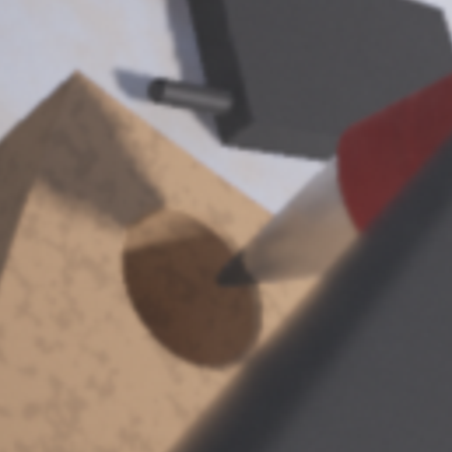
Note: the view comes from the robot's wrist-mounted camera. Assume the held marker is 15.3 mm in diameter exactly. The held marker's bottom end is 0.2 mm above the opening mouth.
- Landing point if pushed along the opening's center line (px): (219, 281)
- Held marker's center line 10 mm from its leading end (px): (289, 247)
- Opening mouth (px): (193, 284)
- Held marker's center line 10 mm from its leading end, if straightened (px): (283, 240)
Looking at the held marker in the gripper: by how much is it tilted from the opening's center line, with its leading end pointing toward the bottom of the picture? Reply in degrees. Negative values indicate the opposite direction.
-5
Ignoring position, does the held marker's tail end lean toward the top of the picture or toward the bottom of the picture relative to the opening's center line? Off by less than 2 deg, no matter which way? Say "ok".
Down
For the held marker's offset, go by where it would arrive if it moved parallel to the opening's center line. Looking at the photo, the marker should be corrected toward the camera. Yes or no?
Yes
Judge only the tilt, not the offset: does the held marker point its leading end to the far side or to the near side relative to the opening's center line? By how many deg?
2 deg to the near side
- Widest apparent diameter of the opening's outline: 172 px
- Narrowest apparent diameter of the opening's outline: 115 px
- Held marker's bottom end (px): (220, 280)
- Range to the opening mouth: 12.5 cm
